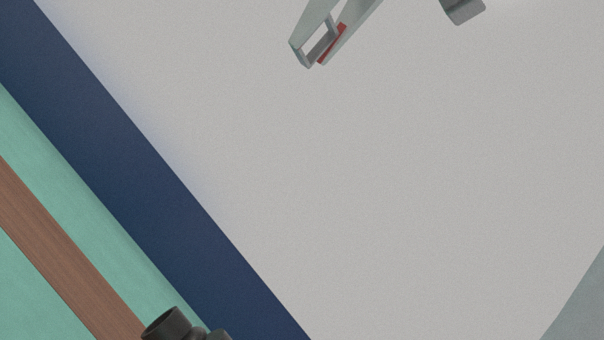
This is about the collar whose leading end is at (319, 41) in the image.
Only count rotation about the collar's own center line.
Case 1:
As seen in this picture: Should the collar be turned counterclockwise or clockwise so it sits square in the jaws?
counterclockwise
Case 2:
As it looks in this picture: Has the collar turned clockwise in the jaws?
yes
